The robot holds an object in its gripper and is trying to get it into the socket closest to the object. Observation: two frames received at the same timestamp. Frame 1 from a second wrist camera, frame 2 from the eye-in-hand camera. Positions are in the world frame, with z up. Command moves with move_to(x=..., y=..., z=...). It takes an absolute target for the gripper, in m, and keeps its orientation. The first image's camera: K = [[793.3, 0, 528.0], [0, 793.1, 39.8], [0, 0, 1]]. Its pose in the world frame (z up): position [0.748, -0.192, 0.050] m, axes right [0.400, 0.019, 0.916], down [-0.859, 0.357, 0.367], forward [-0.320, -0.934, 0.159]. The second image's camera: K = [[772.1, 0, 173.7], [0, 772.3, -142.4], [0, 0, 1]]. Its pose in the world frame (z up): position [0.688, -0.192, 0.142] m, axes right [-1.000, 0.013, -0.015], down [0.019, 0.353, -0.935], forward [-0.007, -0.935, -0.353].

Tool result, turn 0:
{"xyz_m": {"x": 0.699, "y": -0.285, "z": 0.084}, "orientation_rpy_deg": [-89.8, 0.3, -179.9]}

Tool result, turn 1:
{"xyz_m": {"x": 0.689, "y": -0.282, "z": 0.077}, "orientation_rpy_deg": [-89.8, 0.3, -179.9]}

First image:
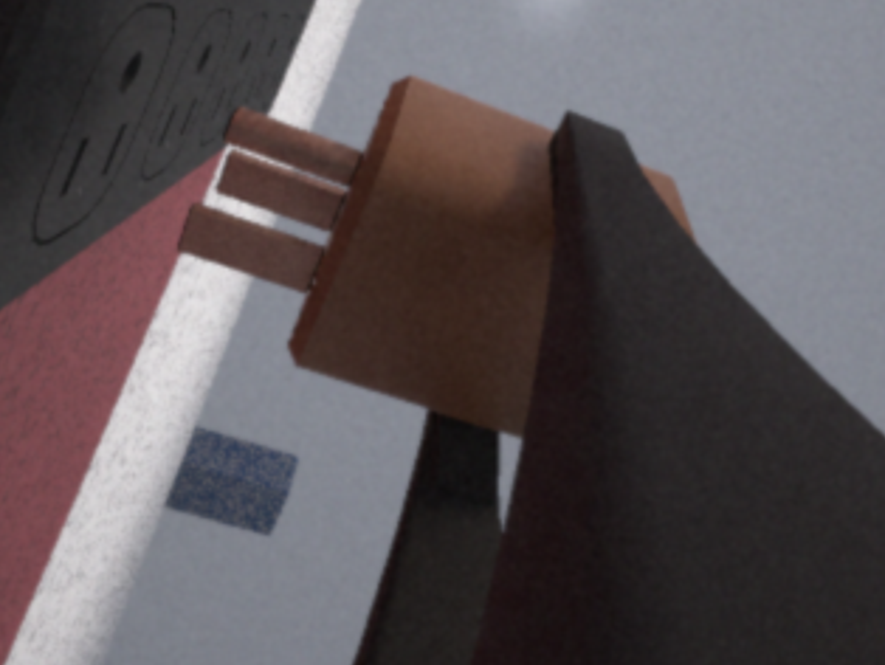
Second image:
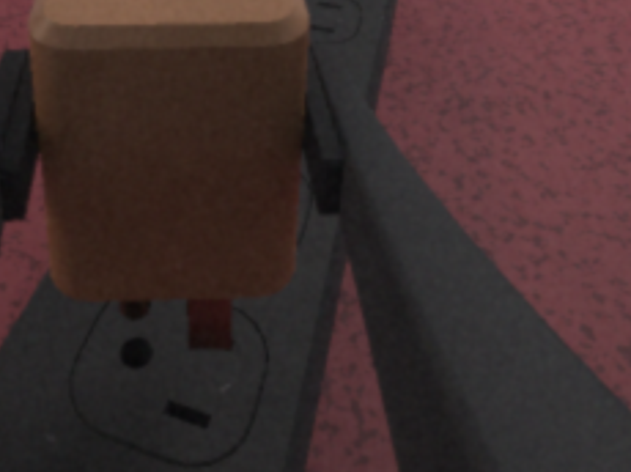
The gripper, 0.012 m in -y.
move_to(x=0.689, y=-0.294, z=0.077)
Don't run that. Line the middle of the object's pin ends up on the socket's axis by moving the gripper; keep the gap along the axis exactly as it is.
move_to(x=0.690, y=-0.283, z=0.077)
